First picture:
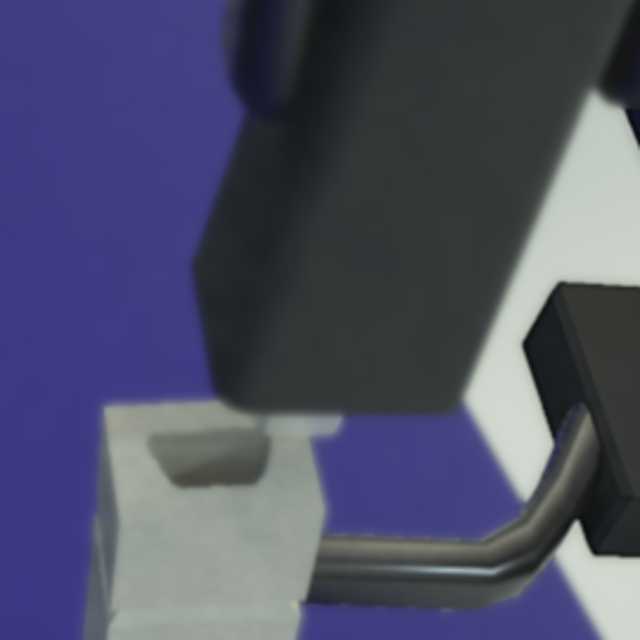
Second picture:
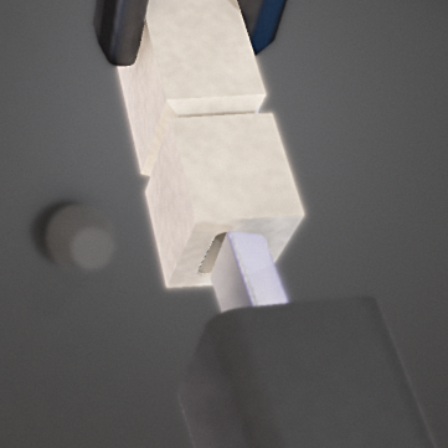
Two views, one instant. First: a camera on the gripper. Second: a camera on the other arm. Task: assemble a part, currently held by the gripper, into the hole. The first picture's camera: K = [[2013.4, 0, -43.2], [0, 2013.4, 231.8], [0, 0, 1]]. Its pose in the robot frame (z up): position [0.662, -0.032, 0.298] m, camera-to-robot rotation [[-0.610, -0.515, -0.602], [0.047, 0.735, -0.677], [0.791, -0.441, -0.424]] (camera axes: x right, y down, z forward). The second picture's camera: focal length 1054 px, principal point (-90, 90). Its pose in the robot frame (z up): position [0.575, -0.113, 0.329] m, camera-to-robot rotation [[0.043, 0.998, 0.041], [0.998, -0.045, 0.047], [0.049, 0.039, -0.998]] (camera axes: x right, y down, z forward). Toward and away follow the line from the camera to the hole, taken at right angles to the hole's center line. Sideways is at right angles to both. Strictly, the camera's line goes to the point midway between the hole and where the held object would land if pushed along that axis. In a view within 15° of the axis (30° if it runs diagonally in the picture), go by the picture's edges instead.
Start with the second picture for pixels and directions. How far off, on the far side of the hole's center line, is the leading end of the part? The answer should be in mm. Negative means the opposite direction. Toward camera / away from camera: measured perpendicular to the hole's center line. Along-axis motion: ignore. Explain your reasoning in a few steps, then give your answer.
The second picture: leading end at (237, 252), hole at (231, 253)
The first picture: leading end at (292, 414), hole at (212, 457)
Let g be the gap along the axis, d the offset away from the second picture's camera, and s the offset to the right in the second picture
s ≈ 0.4 mm
In the second picture it looks 0.0 mm out along the axis: 0.91 g + 0.41 d = 0.0
In the first picture it looks 3.5 mm across the axis (right is positive): -0.81 d + 0.59 s = 3.5
Solving: g = 1.8 mm, d = -4.0 mm
Answer: -4.0
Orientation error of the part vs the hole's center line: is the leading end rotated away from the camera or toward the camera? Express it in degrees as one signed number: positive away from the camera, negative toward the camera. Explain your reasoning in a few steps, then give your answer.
If it were straight, the part would be seen about 66° from end-on
It's seen about 62° from end-on
Its back end leans 66 - 62 = 4° toward the camera, so its leading end points away from the camera
Answer: 4
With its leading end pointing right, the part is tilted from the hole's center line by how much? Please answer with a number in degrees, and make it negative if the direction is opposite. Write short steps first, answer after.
Leading end at (237, 252)
10 mm back along its center line: (291, 404)
If it were straight, that would be at (280, 411)
The difference has a component of 12.6 px right
At about 18.37 px/mm, that's 12.6 / 18.37 = 0.7 mm
Its back end leans asin(0.7 / 10) = 4° that way, so its leading end points left
Answer: -4
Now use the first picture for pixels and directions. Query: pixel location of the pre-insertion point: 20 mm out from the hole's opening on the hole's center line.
(258, 169)
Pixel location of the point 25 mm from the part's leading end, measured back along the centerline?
(435, 41)
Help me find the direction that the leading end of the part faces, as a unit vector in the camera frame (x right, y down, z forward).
[-0.10, 0.65, 0.75]
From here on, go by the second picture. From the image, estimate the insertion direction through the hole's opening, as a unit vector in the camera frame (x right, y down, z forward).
[-0.06, -0.81, 0.58]
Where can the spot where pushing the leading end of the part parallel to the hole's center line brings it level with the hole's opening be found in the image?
(230, 226)
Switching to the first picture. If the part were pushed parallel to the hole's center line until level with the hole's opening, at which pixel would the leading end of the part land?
(287, 436)
